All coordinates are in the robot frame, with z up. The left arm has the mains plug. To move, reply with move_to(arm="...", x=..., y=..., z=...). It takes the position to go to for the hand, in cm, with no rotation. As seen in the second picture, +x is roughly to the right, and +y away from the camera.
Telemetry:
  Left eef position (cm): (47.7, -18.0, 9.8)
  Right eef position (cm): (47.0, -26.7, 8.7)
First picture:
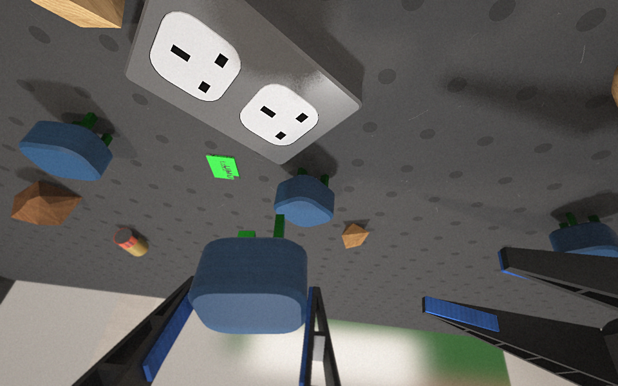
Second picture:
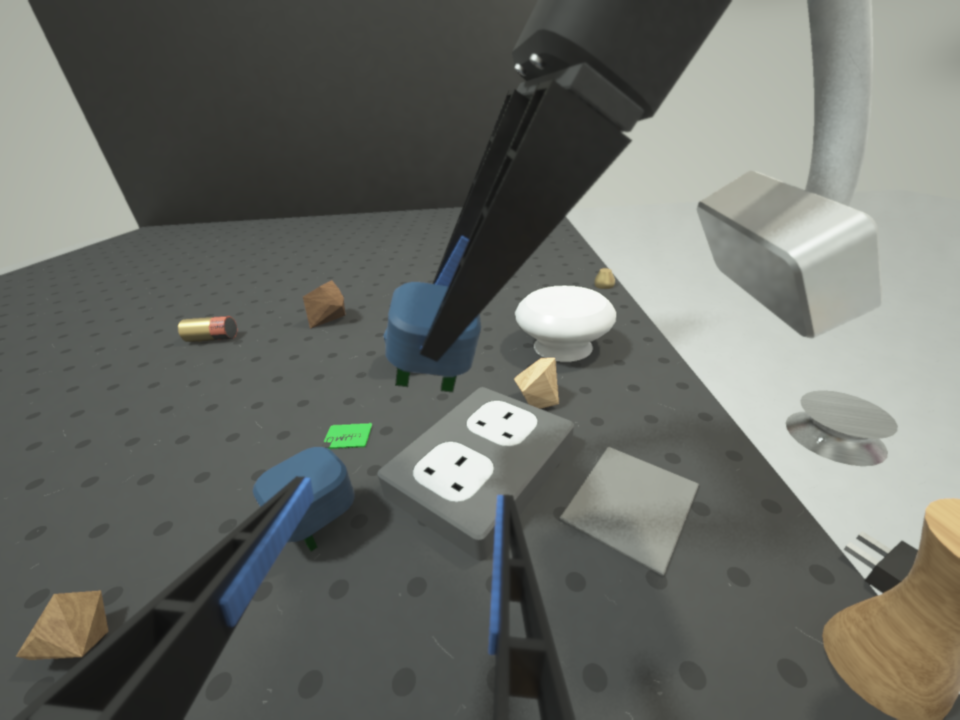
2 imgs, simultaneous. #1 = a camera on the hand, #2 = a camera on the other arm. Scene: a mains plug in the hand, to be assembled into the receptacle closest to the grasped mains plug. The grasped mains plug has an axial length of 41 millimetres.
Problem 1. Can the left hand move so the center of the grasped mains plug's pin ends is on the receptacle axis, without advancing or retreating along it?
move_to(arm="left", x=48.5, y=-17.7, z=9.8)

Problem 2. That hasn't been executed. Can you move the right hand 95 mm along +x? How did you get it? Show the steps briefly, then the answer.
Now at (47.0, -26.7, 8.7)
Move by (9.5, 0.0, 0.0)
x: 47.0 + 9.5 = 56.5
y: -26.7 + 0.0 = -26.7
z: 8.7 + 0.0 = 8.7
Final answer: move_to(arm="right", x=56.5, y=-26.7, z=8.7)
